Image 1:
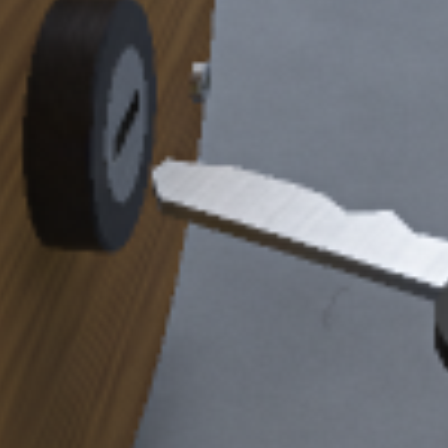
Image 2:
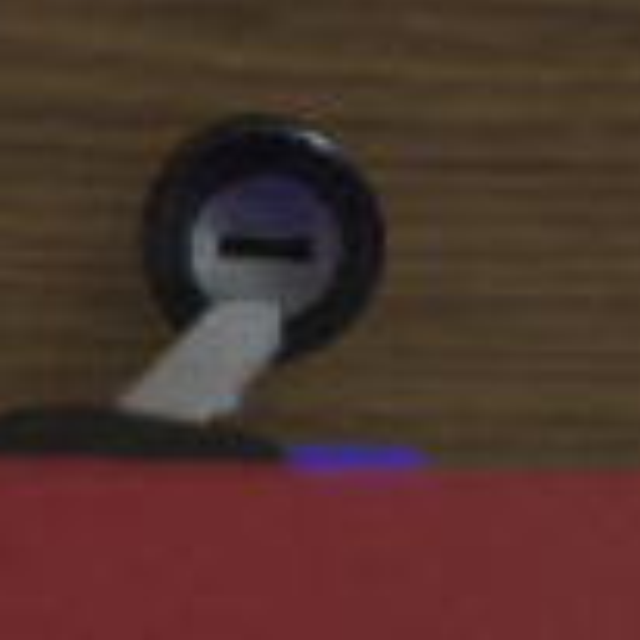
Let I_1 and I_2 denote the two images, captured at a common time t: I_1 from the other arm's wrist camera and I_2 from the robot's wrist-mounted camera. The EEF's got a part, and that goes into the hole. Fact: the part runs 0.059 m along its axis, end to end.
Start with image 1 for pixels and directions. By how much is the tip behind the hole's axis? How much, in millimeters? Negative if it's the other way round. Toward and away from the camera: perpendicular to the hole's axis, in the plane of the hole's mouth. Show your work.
Image 1: tip at [159, 174], hole at [126, 124]
Image 2: tip at [265, 310], hole at [265, 249]
Let g be the gap along the axis, d the offset away from image 1's camera, and s the offset downward in image 1
s ≈ 4.5 mm
In image 1 it looks 3.5 mm out along the axis: 0.97 g + 0.24 d = 3.5
In image 2 it looks 5.8 mm out along the axis: 0.3 g + 0.78 d + 0.55 s = 5.8
Solving: g = 2.8 mm, d = 3.2 mm
Answer: 3.2
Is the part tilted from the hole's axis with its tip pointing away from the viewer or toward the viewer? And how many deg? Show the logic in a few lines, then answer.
If it were straight, the part would be seen about 77° from end-on
It's seen about 61° from end-on
Its back end leans 77 - 61 = 16° toward the viewer, so its tip points away from the viewer
Answer: Away, 16°
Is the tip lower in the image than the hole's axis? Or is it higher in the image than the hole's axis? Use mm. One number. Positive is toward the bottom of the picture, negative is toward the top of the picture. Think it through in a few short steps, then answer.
Tip at [159, 174], hole at [126, 124]
Gap along the axis ≈ 2.8 mm
Pushed straight in, it lands at [130, 172]
Its miss has a component of 46.8 px toward the bottom of the picture
Scale that way ≈ 10.38 px/mm
Offset = 46.8 / 10.38 = 4.5 mm
Answer: 4.5
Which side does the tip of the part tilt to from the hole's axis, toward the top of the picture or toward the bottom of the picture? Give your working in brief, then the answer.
Tip at [159, 174]
20 mm back along its center line: [342, 230]
If it were straight, that would be at [366, 189]
The difference has a component of 41.0 px toward the bottom of the picture
At about 10.67 px/mm, that's 41.0 / 10.67 = 3.8 mm
Its back end leans asin(3.8 / 20) = 11° that way, so its tip points toward the top of the picture
Answer: Up
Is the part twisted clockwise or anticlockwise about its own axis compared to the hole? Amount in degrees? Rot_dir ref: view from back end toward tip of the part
0°
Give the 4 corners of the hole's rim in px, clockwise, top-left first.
[137, 87], [138, 109], [114, 163], [112, 141]
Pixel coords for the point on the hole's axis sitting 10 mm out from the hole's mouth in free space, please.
[229, 131]
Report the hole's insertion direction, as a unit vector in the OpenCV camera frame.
[-0.98, -0.12, 0.15]
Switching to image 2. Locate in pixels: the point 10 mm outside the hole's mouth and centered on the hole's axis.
[275, 279]
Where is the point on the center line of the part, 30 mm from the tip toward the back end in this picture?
[172, 419]
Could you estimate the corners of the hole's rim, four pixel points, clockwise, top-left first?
[218, 235], [313, 238], [311, 262], [217, 259]
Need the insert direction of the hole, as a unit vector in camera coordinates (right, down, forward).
[-0.02, -0.34, 0.94]
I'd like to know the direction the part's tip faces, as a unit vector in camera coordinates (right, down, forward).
[0.33, -0.31, 0.89]
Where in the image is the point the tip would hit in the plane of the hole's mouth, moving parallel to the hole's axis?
[263, 301]
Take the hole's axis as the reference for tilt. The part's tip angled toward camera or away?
away
